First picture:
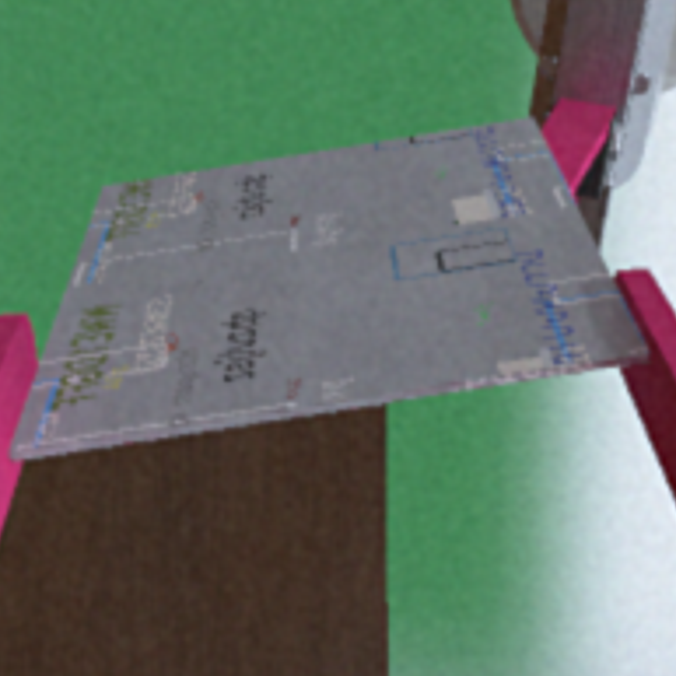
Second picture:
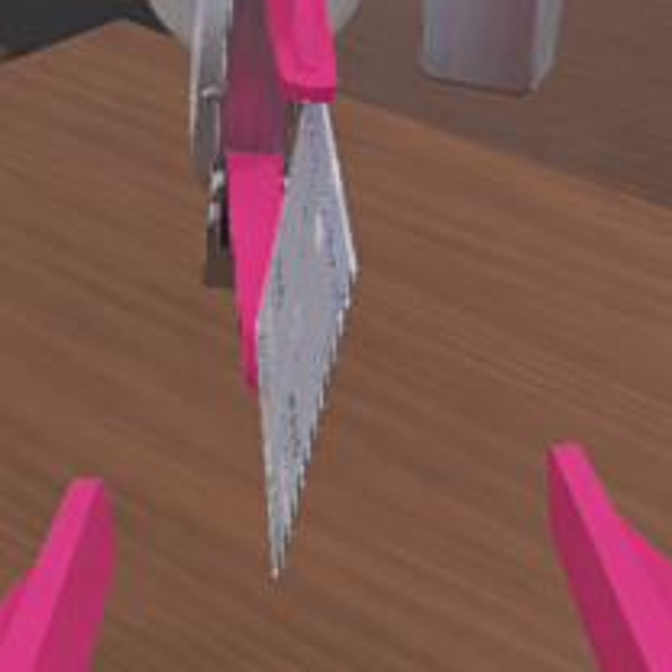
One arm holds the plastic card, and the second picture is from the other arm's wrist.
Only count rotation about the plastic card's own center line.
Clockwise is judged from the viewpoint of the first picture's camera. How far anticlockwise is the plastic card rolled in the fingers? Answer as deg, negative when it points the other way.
5

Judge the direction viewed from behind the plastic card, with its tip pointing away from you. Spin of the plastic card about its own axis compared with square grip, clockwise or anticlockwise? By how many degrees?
anticlockwise, 5 deg

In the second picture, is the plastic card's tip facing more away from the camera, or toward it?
toward

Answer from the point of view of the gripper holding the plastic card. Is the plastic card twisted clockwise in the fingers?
no

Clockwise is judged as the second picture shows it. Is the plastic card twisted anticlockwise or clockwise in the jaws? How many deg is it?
clockwise, 5 deg
